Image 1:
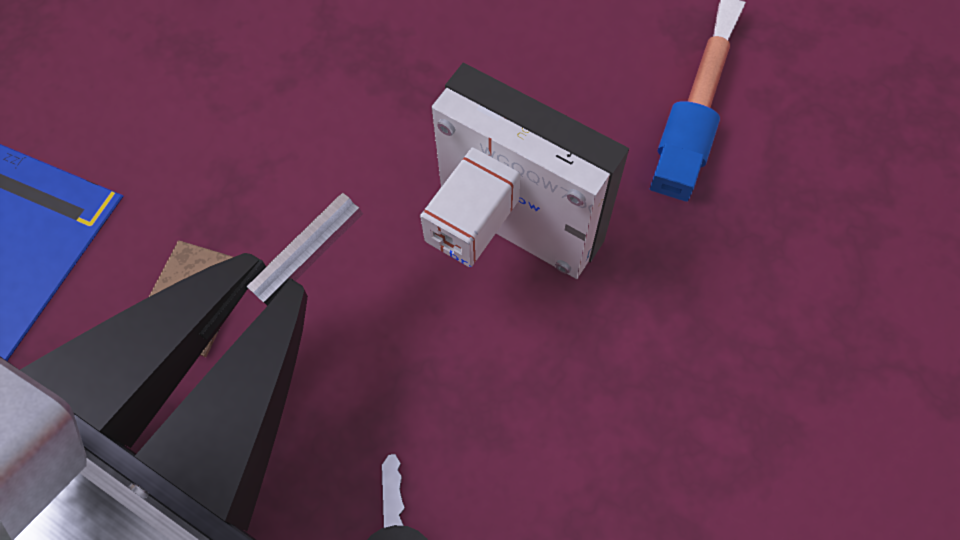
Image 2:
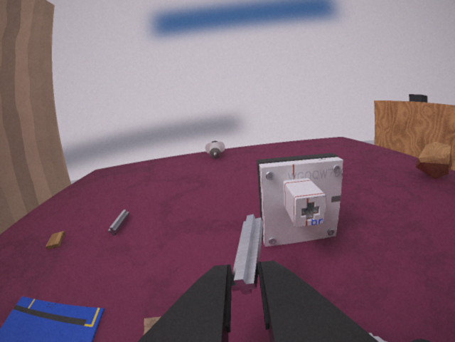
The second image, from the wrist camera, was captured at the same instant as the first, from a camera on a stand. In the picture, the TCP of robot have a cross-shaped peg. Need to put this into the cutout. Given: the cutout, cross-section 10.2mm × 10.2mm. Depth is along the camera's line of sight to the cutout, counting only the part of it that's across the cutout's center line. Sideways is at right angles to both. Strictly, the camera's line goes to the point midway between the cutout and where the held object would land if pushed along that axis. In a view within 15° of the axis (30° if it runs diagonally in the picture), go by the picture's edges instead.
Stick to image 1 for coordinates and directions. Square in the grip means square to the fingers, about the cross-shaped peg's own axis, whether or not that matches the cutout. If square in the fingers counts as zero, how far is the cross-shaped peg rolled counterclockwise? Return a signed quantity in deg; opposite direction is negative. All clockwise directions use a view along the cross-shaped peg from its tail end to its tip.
+16
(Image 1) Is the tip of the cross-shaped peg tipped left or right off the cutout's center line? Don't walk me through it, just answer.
Right
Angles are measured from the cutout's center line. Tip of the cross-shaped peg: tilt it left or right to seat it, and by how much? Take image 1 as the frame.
Left by 7°
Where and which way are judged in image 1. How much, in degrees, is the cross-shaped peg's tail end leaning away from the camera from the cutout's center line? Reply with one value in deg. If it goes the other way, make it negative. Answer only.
+9
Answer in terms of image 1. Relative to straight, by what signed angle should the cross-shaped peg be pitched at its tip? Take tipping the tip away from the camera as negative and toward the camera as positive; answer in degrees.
-9°
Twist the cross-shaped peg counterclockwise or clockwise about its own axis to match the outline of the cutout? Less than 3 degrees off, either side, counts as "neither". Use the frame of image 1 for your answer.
Clockwise
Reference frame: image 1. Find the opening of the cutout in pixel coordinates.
(446, 242)
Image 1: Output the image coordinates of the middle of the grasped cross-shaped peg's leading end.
(352, 203)
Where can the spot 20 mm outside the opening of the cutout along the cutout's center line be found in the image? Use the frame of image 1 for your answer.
(408, 294)
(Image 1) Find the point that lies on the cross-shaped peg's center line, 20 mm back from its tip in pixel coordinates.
(305, 249)
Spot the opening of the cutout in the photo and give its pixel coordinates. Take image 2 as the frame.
(310, 211)
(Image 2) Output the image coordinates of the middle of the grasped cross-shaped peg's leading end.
(253, 222)
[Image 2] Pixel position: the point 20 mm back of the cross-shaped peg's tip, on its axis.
(249, 249)
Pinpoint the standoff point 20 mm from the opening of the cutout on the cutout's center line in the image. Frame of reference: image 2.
(324, 231)
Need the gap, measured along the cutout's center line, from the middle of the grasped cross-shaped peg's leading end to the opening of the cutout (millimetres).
5 mm
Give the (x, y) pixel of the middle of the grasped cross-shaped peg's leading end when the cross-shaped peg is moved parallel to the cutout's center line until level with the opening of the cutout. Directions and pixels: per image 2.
(252, 217)
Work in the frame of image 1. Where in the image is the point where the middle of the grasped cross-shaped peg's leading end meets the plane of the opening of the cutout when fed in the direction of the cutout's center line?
(361, 192)
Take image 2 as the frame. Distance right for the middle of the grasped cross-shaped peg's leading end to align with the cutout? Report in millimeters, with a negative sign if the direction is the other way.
+29
